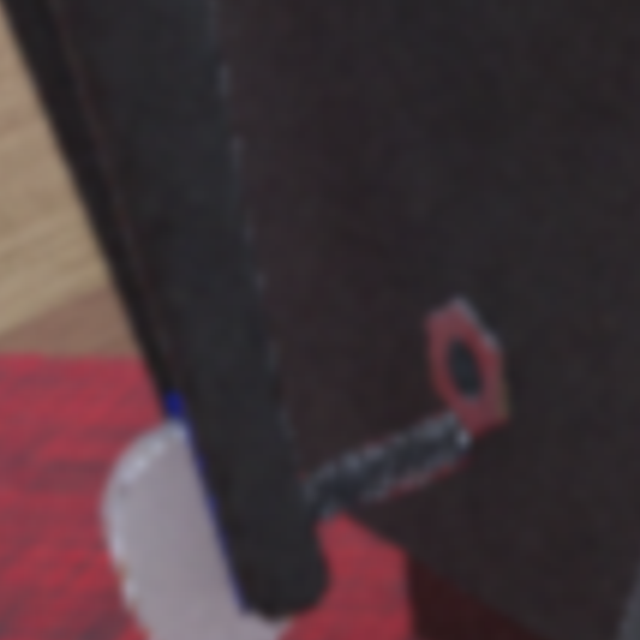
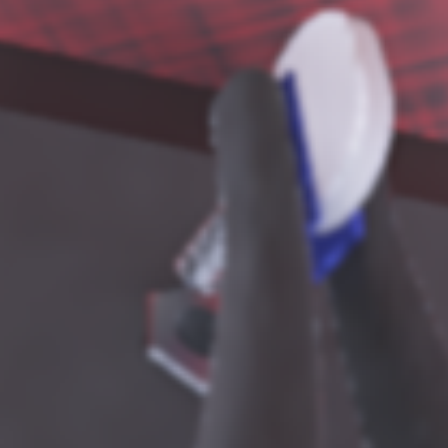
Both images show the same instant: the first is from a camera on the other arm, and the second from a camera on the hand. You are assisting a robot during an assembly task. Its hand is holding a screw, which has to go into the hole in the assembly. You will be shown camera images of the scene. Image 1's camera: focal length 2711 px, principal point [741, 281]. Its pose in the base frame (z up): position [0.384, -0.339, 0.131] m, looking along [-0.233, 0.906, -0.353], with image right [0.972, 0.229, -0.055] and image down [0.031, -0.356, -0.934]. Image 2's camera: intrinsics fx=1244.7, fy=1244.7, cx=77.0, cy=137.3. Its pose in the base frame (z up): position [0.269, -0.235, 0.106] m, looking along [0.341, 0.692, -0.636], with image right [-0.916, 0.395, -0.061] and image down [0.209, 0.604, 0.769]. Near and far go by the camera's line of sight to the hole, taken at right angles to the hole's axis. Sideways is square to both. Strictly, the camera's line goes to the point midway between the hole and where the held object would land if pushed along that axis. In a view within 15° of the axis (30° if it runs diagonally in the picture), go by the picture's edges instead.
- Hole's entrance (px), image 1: [464, 369]
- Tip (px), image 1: [458, 438]
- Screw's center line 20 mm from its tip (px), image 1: [248, 526]
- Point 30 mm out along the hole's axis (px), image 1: [156, 471]
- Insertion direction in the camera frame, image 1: [0.78, -0.26, 0.57]
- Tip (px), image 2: [198, 273]
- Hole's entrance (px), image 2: [203, 331]
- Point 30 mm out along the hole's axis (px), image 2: [323, 157]
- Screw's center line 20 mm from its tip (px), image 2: [300, 143]
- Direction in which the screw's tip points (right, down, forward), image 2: [-0.42, 0.67, 0.61]
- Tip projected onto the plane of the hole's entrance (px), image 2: [191, 283]
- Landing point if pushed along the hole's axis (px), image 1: [477, 431]
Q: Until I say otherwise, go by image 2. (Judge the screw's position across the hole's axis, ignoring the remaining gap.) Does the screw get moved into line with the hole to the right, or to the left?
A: right
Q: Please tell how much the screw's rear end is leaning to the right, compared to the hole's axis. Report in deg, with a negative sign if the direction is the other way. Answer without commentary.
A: +4
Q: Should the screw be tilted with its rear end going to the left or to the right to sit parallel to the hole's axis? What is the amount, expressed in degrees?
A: 4° left
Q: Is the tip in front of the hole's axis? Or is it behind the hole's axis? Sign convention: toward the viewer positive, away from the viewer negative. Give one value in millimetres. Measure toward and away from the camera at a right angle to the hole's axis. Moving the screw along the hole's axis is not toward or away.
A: -4.3
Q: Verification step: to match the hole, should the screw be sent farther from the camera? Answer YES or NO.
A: NO
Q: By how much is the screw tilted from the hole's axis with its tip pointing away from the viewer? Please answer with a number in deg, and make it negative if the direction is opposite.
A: -12
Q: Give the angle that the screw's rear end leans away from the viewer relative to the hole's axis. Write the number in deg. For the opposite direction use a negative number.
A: +12
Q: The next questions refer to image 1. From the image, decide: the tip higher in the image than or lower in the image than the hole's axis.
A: Lower
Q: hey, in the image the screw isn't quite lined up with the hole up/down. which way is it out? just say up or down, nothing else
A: down
